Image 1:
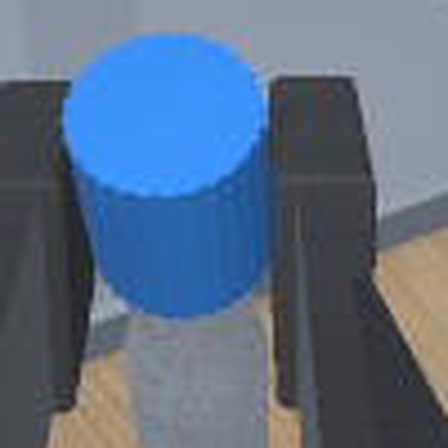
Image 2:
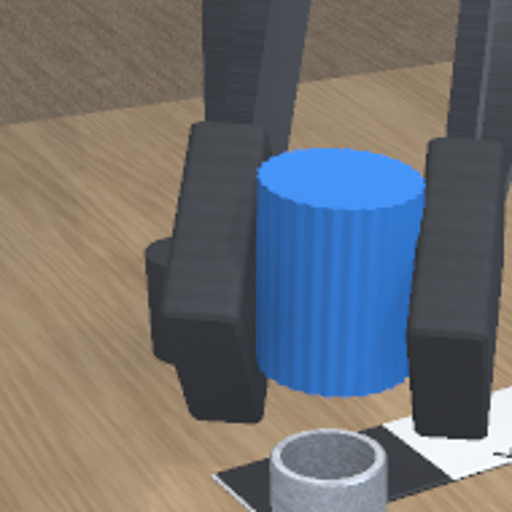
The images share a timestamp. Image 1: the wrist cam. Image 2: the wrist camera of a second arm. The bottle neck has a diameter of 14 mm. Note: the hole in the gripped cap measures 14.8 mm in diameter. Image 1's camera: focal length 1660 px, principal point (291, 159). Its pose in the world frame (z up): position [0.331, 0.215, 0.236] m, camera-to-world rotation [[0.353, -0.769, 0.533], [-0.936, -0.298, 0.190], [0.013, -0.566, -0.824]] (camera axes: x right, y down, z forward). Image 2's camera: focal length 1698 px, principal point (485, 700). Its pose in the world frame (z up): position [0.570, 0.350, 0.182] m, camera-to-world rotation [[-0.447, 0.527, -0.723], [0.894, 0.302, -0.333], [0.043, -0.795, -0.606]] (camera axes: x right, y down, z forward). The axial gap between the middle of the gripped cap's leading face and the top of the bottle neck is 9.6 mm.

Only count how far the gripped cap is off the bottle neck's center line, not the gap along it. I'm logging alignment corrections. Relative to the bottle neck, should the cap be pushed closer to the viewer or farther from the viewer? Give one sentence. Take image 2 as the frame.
It should be pushed closer to the viewer.
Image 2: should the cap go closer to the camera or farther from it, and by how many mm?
closer to the camera, 6 mm
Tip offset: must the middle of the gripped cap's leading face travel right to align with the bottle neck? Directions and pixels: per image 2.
No
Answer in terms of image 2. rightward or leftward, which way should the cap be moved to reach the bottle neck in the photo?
leftward
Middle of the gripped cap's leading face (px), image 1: (184, 240)
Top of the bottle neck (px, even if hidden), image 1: (188, 241)
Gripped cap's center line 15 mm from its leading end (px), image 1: (170, 156)
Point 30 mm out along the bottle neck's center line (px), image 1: (176, 73)
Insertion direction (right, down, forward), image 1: [-0.01, 0.57, 0.82]
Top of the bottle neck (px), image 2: (328, 455)
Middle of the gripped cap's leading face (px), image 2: (334, 360)
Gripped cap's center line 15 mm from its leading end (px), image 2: (339, 240)
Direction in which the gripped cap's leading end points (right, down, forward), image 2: [-0.09, 0.79, 0.61]
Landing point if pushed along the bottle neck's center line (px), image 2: (335, 432)
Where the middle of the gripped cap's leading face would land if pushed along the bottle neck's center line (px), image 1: (188, 287)
